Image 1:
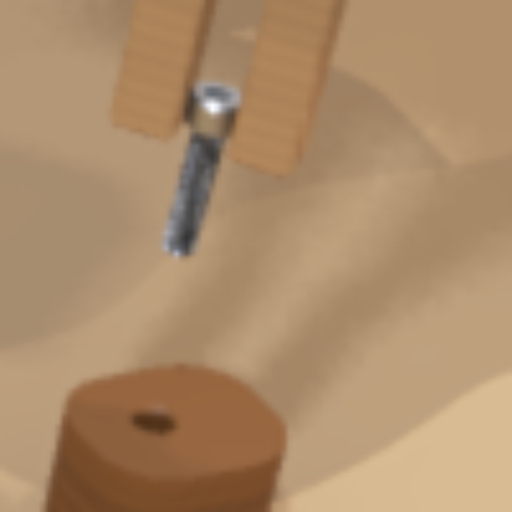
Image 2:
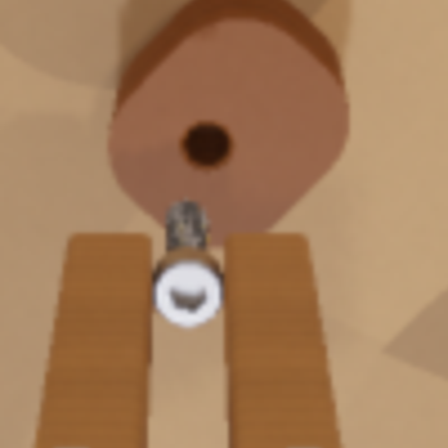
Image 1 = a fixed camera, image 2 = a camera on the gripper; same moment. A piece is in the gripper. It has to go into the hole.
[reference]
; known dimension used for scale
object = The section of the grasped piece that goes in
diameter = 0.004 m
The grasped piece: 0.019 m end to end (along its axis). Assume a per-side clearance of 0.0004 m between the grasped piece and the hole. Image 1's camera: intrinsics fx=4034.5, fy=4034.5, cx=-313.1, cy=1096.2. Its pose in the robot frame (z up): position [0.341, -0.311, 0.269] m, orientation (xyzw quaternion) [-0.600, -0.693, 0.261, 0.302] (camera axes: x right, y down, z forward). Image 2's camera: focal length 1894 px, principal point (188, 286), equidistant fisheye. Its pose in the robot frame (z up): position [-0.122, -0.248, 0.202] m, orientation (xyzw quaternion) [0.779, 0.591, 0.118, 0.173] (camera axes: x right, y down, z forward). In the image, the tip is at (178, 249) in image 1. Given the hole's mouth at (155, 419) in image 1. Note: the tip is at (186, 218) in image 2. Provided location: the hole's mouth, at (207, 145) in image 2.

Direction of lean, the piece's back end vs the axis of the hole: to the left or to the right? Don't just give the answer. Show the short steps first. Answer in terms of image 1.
Tip at (178, 249)
10 mm back along its center line: (199, 169)
If it were straight, that would be at (195, 170)
The difference has a component of 3.4 px to the right
At about 9.12 px/mm, that's 3.4 / 9.12 = 0.4 mm
Its back end leans asin(0.4 / 10) = 2° that way, so its tip points to the left
Answer: right
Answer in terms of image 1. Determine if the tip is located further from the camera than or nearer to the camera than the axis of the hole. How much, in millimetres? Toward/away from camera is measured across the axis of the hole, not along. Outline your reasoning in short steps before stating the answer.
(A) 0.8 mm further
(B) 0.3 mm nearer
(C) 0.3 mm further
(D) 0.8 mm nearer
Image 1: tip at (178, 249), hole at (155, 419)
Image 2: tip at (186, 218), hole at (207, 145)
Let g be the gap along the axis, d the offset away from image 1's camera, and s the offset to the right in image 1
s ≈ -1.6 mm
In image 1 it looks 18.8 mm out along the axis: 0.84 g + 0.54 d = 18.8
In image 2 it looks 7.0 mm out along the axis: 0.34 g - 0.92 d - 0.19 s = 7.0
Solving: g = 21.9 mm, d = 0.8 mm
Answer: A
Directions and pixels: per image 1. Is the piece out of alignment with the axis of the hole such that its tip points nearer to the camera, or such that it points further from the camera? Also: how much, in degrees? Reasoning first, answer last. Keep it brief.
If it were straight, the piece would be seen about 60° from end-on
It's seen about 62° from end-on
Its back end leans 62 - 60 = 2° further from the camera, so its tip points nearer to the camera
Answer: 2° nearer
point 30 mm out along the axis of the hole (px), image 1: (205, 190)
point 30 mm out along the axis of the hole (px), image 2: (203, 258)
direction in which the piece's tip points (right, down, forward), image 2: [-0.01, -0.37, 0.93]
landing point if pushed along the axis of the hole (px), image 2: (190, 140)
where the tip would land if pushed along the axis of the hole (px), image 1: (142, 413)
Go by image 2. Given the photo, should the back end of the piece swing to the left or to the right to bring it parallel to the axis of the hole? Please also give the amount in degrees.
2° left
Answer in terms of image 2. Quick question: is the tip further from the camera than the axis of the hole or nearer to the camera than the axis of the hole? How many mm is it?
0.5 mm nearer
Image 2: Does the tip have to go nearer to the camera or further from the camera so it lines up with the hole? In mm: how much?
0.5 mm further
